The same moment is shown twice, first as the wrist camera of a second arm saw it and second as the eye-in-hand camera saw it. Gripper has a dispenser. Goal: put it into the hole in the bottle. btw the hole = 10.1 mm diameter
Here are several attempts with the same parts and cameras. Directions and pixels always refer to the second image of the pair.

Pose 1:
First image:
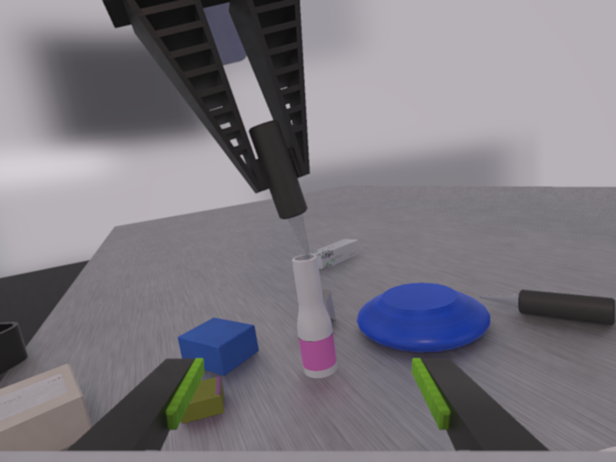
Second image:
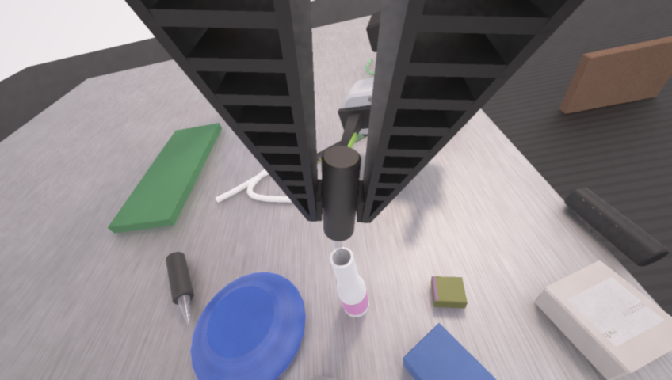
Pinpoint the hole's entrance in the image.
(341, 256)

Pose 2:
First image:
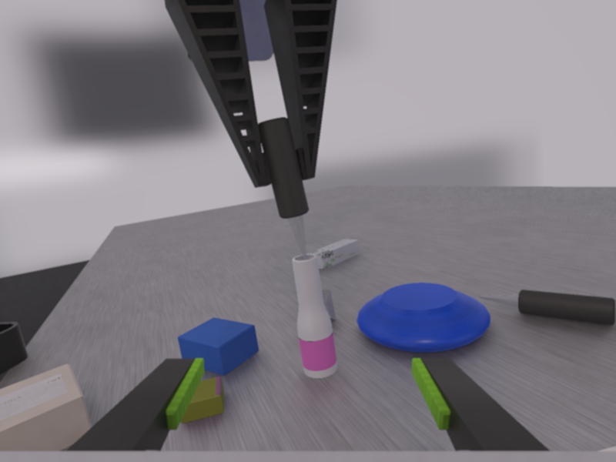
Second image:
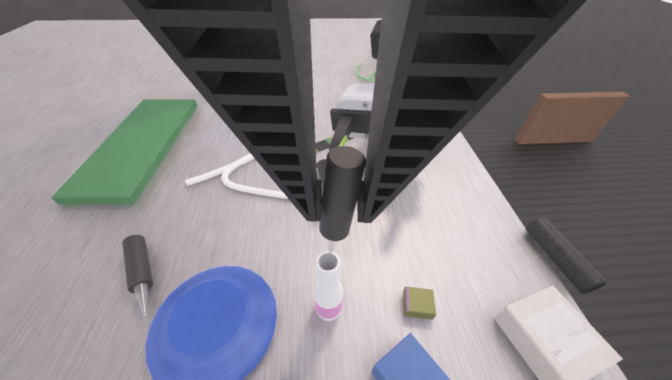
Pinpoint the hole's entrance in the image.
(328, 261)

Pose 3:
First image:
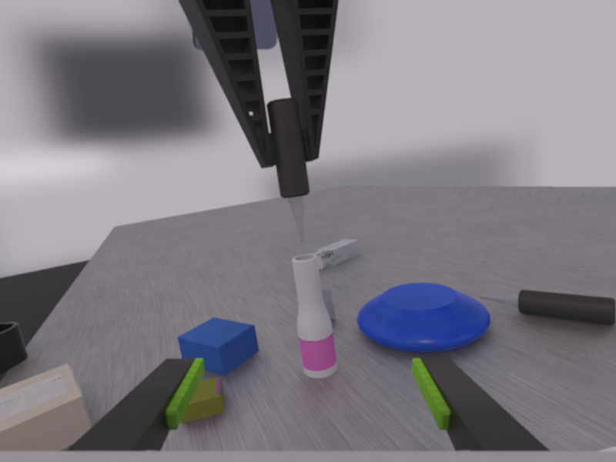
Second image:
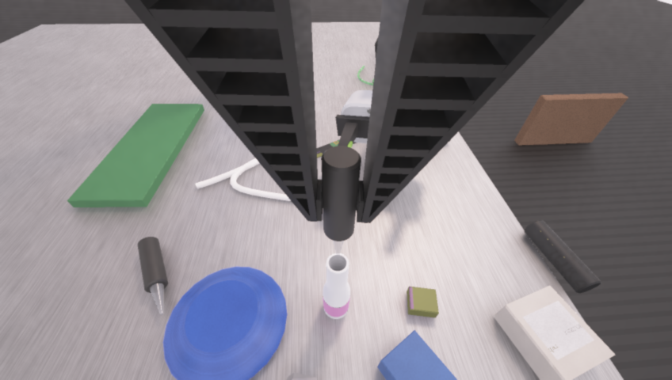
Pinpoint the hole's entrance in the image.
(337, 262)

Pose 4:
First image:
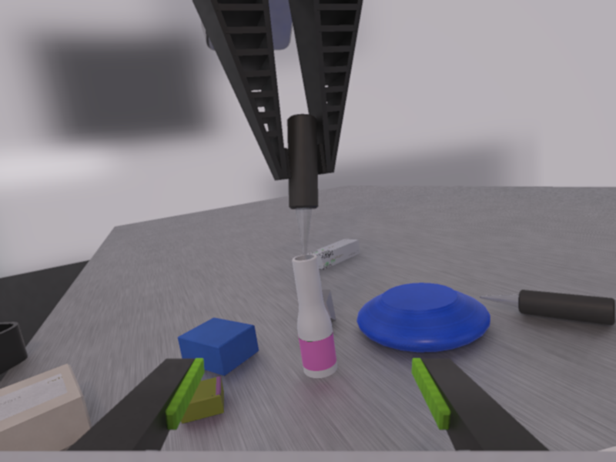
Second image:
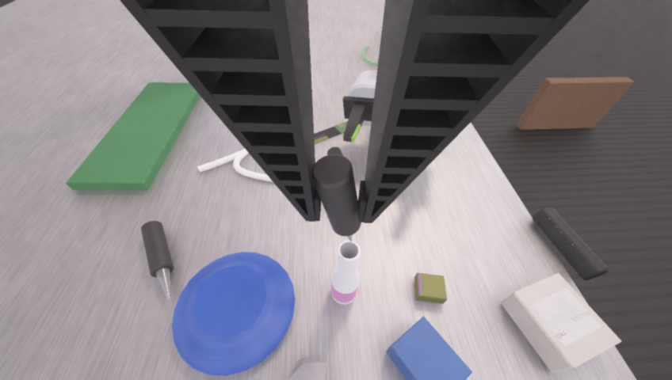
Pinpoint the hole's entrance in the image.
(349, 250)

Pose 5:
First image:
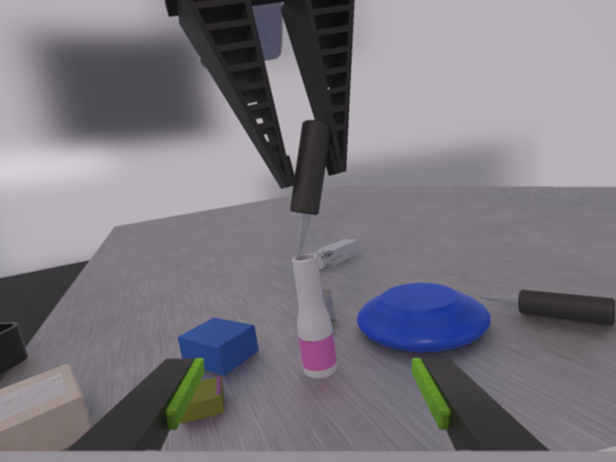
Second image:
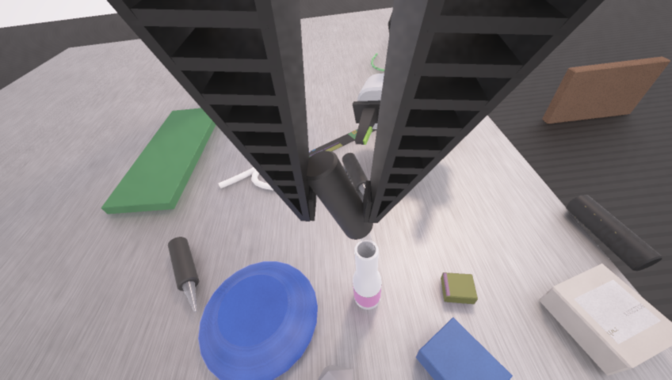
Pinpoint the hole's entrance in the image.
(366, 249)

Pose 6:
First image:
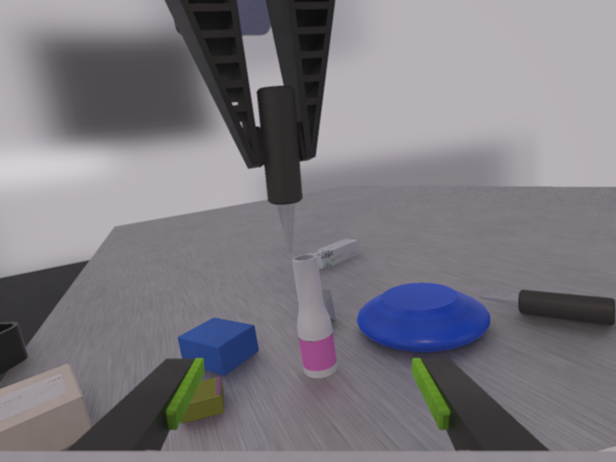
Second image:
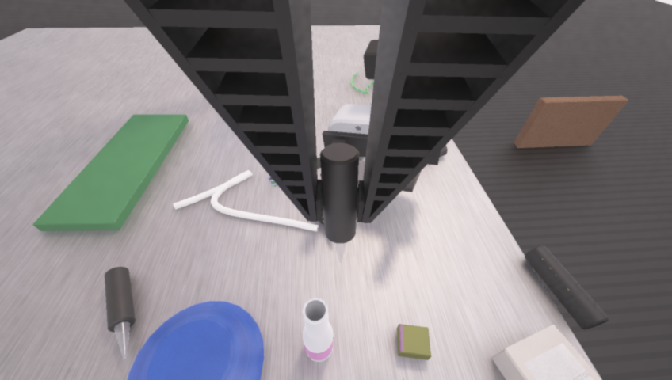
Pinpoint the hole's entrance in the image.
(315, 310)
